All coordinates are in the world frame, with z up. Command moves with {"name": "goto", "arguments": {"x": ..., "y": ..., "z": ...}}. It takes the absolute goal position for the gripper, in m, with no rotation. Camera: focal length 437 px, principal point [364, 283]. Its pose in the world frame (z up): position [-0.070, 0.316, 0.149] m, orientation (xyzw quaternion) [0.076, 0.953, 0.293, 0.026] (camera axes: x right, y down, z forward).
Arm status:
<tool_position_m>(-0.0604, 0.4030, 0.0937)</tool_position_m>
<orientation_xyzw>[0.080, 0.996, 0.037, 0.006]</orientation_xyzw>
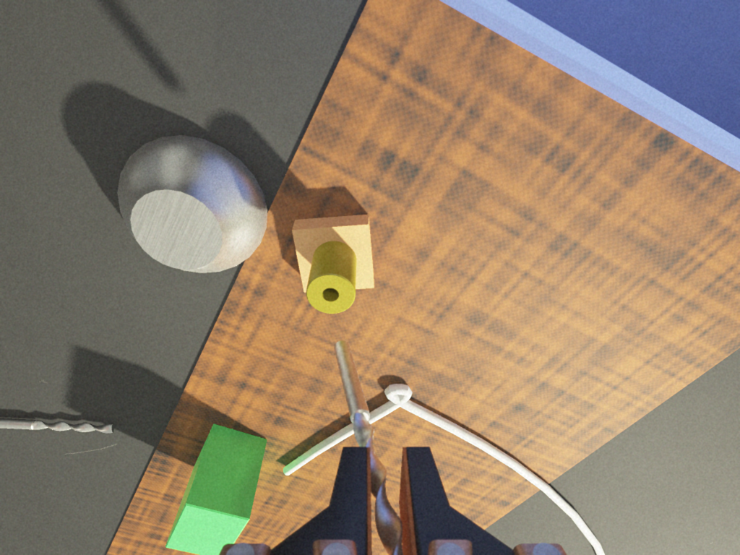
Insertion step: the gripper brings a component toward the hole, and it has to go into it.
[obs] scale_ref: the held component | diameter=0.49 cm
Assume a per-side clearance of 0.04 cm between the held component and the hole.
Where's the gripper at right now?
(-0.0604, 0.4030, 0.0937)
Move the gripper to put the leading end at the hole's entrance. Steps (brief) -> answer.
Now at (-0.0604, 0.4030, 0.0937)
Move by (0.0029, -0.0084, -0.0166)
x: -0.0604 + 0.0029 = -0.0575
y: 0.4030 - 0.0084 = 0.3946
z: 0.0937 - 0.0166 = 0.0771
Answer: {"name": "goto", "arguments": {"x": -0.0575, "y": 0.3946, "z": 0.0771}}
